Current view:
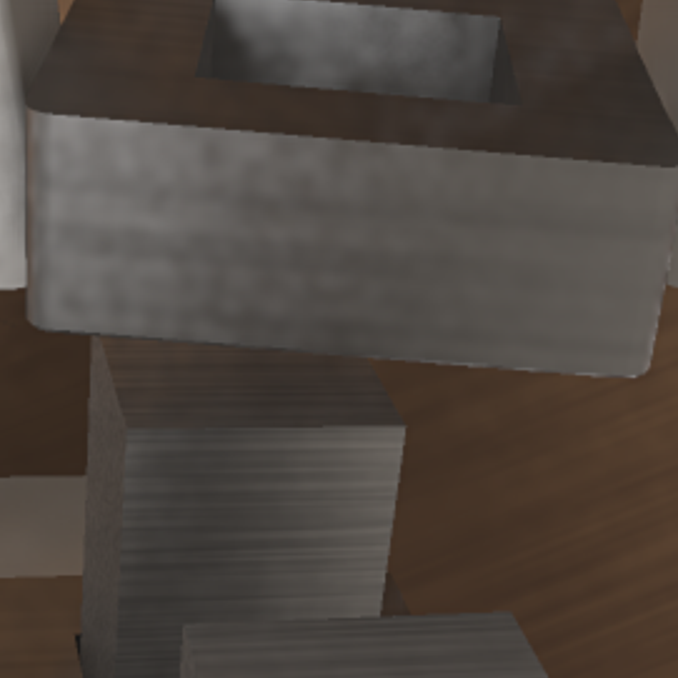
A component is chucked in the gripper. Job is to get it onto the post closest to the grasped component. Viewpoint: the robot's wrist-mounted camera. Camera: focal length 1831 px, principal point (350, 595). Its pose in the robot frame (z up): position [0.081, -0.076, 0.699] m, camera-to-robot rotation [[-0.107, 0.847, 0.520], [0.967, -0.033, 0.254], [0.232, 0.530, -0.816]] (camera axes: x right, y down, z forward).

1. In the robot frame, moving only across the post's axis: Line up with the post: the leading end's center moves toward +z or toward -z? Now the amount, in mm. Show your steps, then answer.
Move to the right ≈ -5.0 mm, along [0.00, 0.97, 0.24]
Move away from the viewer ≈ -1.5 mm, along [0.00, 0.24, -0.97]
z: -5.0 × 0.24 + -1.5 × -0.97 = 0.3 mm
Answer: +z, 0.3 mm
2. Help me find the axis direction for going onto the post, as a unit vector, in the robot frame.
[1.00, 0.00, 0.00]
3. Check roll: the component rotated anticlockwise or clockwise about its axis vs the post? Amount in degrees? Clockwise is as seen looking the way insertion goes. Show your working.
Across its leading end, its midline runs from (63, 216) to (614, 262)
Matched to the post, that would run from (62, 241) to (599, 238)
So it's rolled about 13° clockwise
Answer: Clockwise, 13 degrees
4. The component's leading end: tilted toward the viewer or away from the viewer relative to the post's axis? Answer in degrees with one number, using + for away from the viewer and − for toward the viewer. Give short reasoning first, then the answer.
If it were straight, the component would be seen about 70° from end-on
It's seen about 69° from end-on
Its back end leans 70 - 69 = 1° toward the viewer, so its leading end points away from the viewer
Answer: 1
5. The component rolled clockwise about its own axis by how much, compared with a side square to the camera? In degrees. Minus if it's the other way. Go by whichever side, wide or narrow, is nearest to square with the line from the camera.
-2
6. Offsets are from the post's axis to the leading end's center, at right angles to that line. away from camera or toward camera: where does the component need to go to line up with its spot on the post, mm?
toward camera, 1.5 mm
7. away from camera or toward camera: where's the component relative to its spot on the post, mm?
away from camera, 1.5 mm
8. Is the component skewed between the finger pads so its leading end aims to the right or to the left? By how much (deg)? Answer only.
Left, 5 degrees
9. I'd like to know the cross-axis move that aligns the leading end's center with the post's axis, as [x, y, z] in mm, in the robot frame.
[0.0, -5.2, 0.2]
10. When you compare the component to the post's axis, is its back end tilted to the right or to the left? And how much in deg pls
Left, 1 degree
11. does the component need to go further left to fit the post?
yes
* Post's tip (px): (242, 366)
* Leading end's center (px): (341, 239)
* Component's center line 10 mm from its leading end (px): (356, 67)
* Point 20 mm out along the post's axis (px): (271, 25)
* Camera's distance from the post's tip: 10.9 cm
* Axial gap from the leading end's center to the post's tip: 7.9 mm
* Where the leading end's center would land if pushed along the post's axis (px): (327, 364)
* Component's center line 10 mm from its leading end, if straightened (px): (360, 67)
